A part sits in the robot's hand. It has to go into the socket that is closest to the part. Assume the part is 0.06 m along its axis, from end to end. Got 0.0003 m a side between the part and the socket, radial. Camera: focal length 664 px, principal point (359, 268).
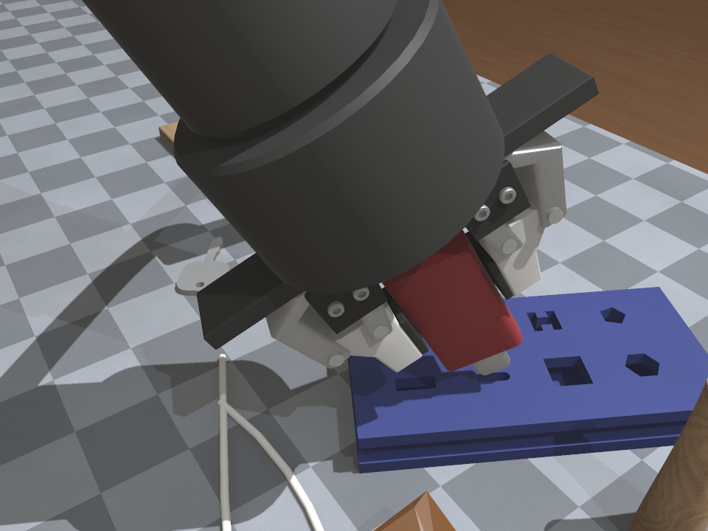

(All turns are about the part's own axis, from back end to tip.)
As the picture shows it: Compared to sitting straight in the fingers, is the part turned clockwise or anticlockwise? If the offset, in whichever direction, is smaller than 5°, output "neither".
clockwise
